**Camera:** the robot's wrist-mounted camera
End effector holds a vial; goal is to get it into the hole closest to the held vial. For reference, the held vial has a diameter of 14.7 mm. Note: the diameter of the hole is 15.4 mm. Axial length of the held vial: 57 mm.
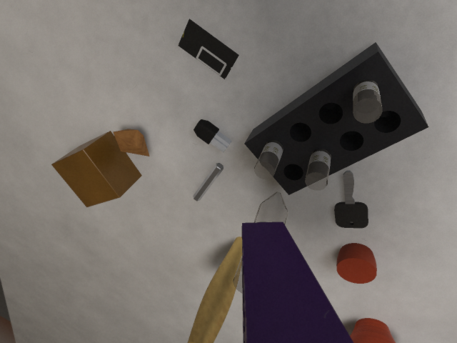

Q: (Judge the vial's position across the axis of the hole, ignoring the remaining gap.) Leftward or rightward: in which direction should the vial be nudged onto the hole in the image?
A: Rightward
